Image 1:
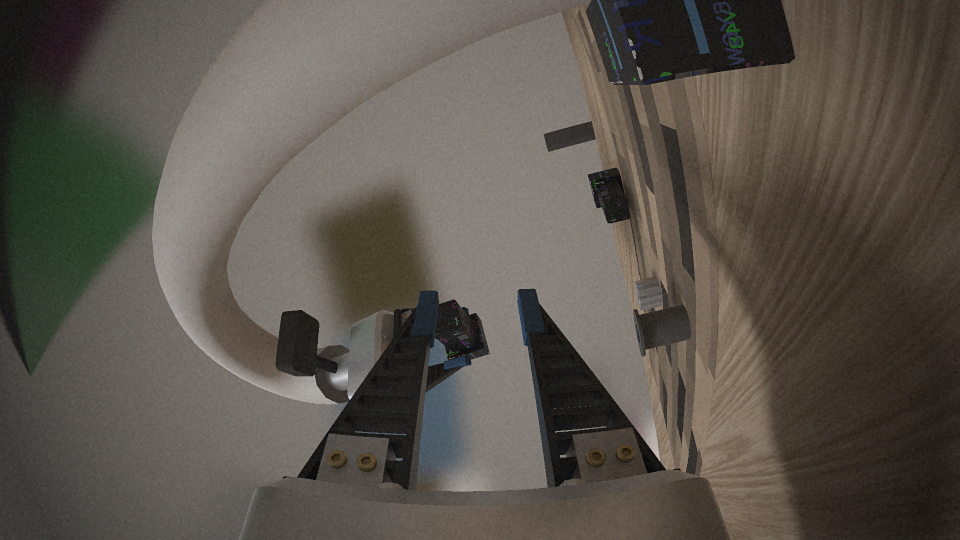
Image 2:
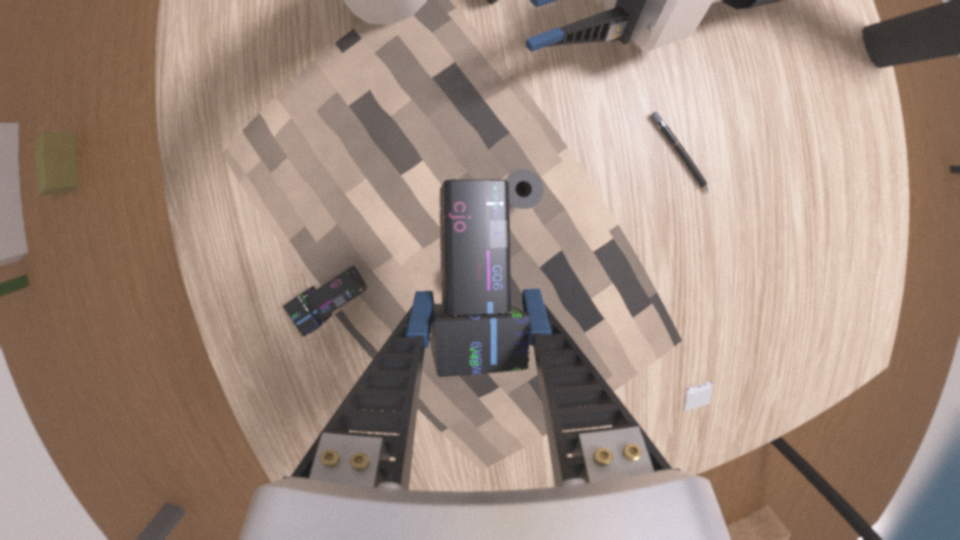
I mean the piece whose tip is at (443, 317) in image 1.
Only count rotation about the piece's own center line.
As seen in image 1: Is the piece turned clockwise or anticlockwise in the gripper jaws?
anticlockwise

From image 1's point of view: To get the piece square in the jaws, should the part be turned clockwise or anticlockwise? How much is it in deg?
clockwise, 11°
